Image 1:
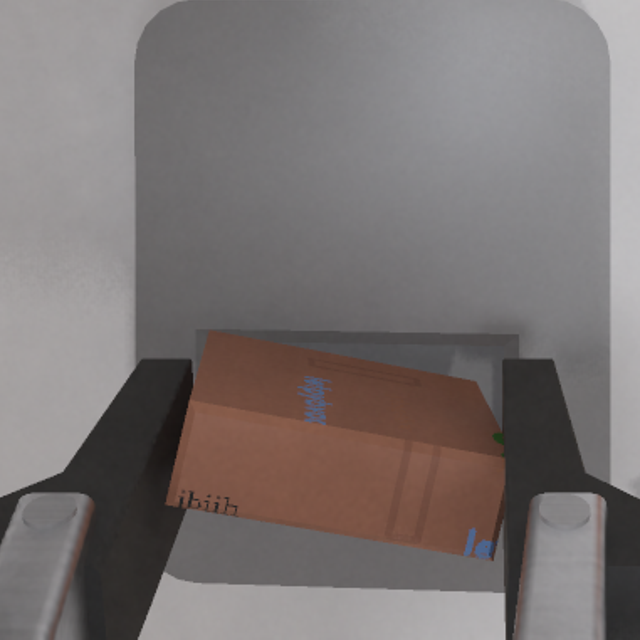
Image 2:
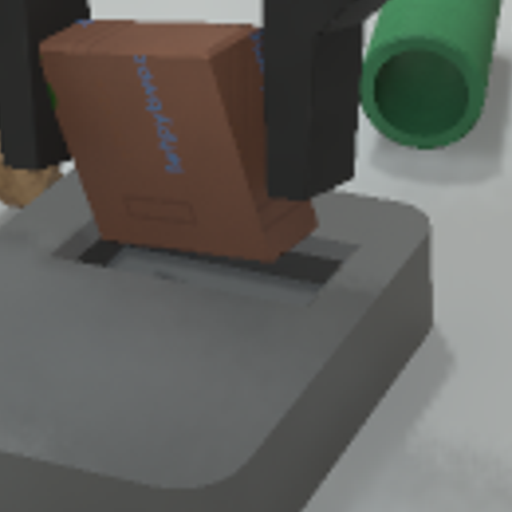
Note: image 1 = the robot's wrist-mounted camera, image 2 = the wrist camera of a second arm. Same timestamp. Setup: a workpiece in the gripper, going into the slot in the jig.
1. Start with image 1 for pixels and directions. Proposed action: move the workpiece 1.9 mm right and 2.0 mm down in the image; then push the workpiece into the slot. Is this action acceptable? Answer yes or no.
No. Swing the workpiece's back end 13° left, pivoting on its leading end. Turn it 13° counterclockwise, as seen from its back end. Then make that move, and guide it straight in.
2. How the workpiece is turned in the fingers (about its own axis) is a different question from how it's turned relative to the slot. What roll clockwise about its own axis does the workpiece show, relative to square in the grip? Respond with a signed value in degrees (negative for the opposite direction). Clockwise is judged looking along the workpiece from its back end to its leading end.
13
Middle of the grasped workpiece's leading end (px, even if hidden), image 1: [335, 395]
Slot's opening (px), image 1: [356, 403]
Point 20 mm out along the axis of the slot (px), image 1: [324, 456]
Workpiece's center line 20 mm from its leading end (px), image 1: [340, 449]
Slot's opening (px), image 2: [206, 250]
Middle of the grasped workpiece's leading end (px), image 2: [209, 237]
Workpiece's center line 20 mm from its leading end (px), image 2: [166, 108]
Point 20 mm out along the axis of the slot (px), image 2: [192, 126]
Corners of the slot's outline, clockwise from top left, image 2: [68, 251], [119, 207], [343, 249], [301, 298]
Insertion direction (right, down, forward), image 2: [-0.03, 0.83, 0.56]
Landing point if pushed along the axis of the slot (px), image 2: [212, 259]
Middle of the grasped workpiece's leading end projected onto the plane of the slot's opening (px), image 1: [340, 387]
